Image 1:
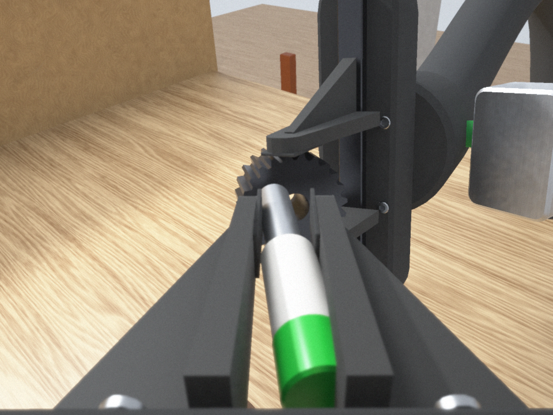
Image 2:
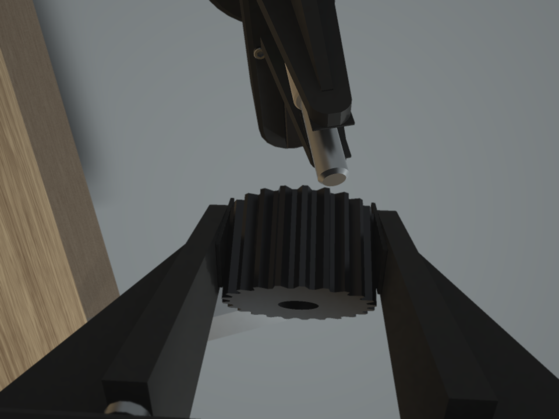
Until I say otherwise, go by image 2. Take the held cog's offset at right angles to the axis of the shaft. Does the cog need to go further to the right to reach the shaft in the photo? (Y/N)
Y

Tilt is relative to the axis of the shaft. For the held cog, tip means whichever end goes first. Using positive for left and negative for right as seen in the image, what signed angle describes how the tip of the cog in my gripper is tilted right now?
-13°

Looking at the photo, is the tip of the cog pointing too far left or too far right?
It's pointing too far right.

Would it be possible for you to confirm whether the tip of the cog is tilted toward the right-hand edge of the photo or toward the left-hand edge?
It is tilted toward the right-hand edge.

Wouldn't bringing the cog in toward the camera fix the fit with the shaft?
No

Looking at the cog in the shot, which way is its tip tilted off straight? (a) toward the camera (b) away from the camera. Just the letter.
a
